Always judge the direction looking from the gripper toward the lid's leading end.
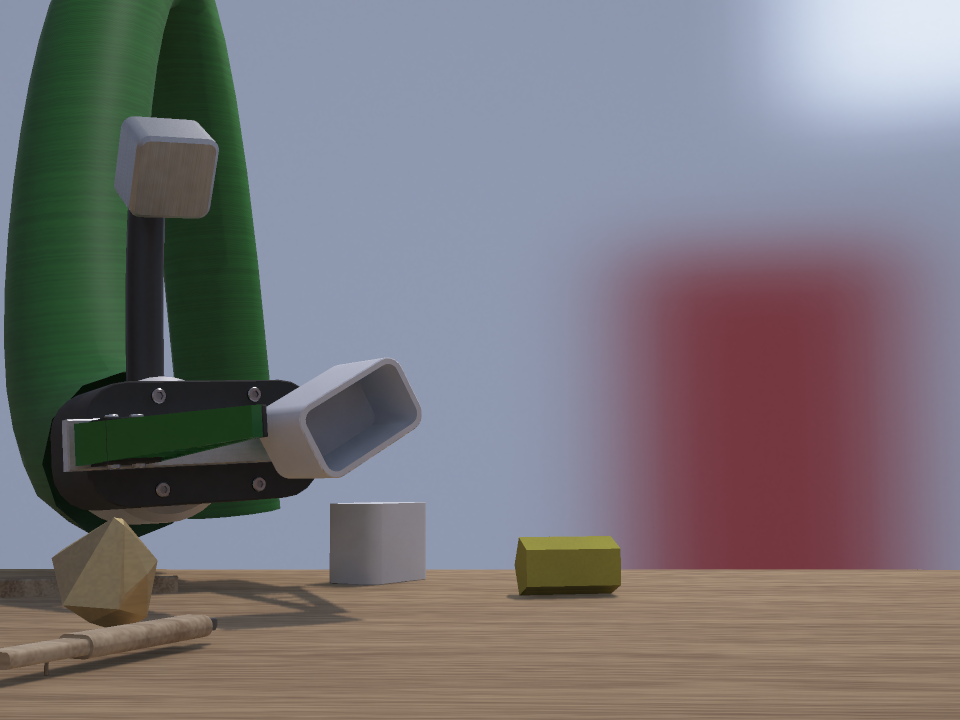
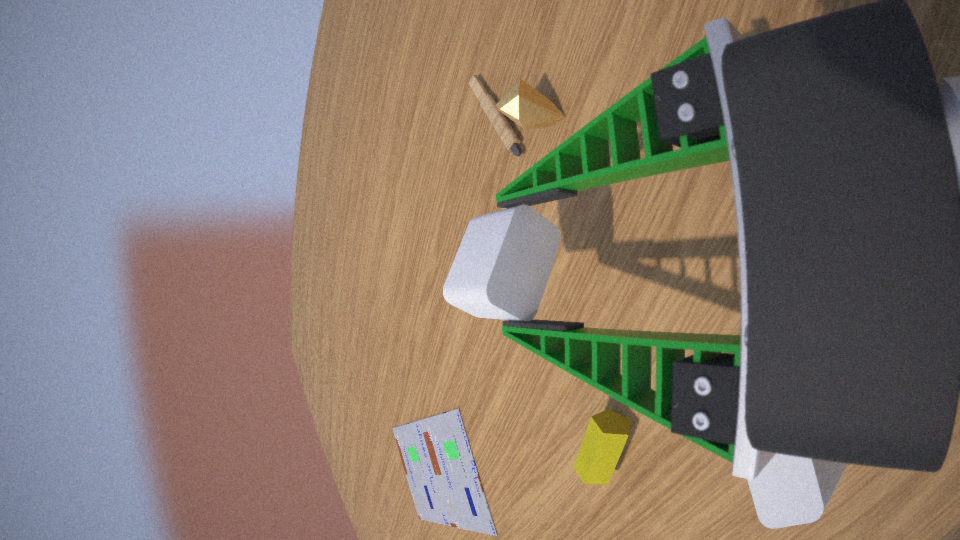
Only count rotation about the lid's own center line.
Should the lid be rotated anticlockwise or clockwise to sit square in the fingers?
Anticlockwise
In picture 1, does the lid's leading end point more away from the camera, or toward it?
Toward
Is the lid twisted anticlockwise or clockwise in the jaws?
Clockwise
